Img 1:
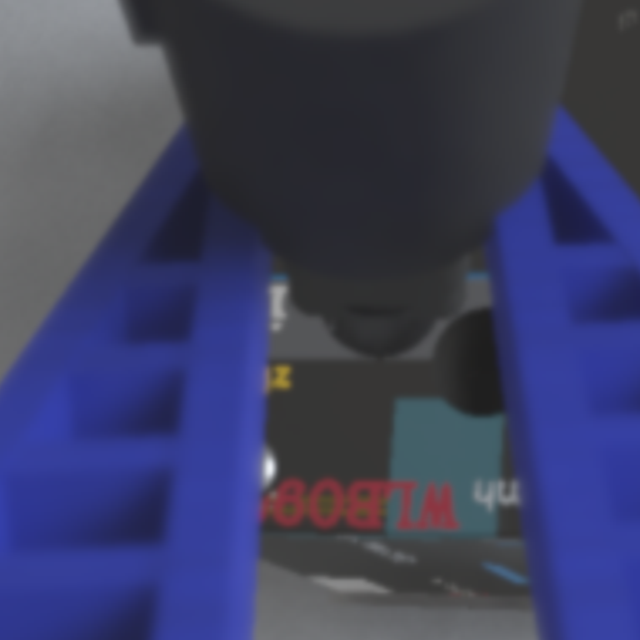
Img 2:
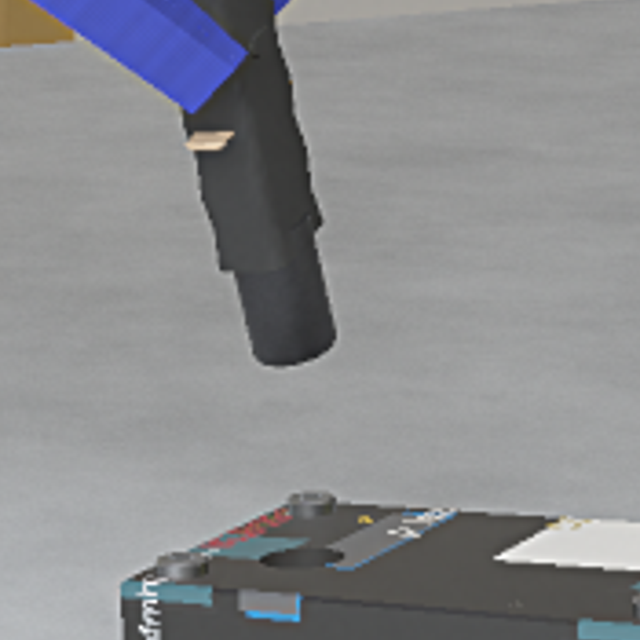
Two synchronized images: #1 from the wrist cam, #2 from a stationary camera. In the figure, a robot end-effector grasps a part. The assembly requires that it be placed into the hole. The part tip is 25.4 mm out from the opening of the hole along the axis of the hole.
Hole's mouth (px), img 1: (485, 362)
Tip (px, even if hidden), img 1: (380, 298)
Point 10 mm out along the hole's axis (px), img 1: (452, 336)
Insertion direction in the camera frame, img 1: [0.29, 0.27, 0.92]
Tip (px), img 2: (295, 347)
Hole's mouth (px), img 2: (302, 558)
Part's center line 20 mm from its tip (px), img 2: (259, 194)
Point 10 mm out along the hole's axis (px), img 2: (299, 477)
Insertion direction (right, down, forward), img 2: [0.10, 0.95, 0.28]
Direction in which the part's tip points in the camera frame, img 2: [0.30, 0.82, 0.49]
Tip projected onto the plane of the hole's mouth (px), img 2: (304, 555)
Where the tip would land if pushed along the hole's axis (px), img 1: (471, 366)

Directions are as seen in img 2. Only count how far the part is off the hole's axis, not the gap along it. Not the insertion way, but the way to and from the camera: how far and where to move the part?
1.3 mm closer to the camera

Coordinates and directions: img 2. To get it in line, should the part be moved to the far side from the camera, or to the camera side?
To the camera side, 1.3 mm.

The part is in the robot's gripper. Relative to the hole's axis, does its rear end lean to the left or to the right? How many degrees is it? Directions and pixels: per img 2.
Left, 10°

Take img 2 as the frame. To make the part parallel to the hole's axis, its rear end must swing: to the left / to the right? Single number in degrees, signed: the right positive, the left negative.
10

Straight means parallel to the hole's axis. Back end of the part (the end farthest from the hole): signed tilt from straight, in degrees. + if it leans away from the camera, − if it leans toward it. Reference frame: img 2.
-16°

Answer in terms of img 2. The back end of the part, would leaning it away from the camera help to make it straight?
Yes

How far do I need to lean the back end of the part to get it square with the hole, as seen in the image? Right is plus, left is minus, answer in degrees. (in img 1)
-18°

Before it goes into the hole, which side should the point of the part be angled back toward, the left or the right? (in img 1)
It should be angled back toward the right.
